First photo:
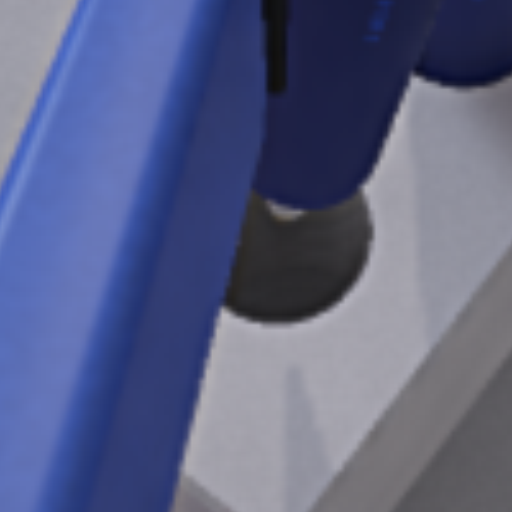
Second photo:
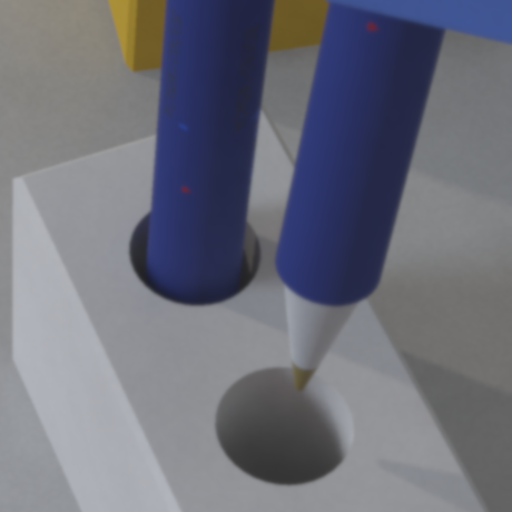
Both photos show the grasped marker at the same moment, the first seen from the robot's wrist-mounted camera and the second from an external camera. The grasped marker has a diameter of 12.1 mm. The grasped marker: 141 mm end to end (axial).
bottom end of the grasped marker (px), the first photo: [282, 215]
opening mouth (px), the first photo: [279, 232]
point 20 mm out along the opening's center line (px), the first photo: [267, 166]
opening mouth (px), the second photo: [284, 425]
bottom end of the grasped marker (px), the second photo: [299, 386]
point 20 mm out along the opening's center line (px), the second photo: [299, 335]
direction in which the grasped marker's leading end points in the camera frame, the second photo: [-0.05, 0.66, 0.75]
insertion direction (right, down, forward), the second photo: [0.01, 0.57, 0.82]
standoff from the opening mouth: 9 mm
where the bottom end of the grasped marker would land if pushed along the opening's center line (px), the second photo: [293, 424]
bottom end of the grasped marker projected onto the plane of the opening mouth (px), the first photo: [287, 242]

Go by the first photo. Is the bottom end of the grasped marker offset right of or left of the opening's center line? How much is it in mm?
right, 1 mm

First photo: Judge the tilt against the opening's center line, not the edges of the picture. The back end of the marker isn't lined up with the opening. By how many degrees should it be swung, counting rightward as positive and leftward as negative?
-8°

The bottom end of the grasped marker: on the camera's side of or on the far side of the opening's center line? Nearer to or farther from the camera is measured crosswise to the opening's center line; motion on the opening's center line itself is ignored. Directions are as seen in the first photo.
camera's side

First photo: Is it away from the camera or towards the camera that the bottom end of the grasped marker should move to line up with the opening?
away

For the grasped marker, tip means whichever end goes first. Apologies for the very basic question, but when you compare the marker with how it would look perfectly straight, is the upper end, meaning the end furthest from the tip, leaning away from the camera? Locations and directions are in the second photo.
Yes
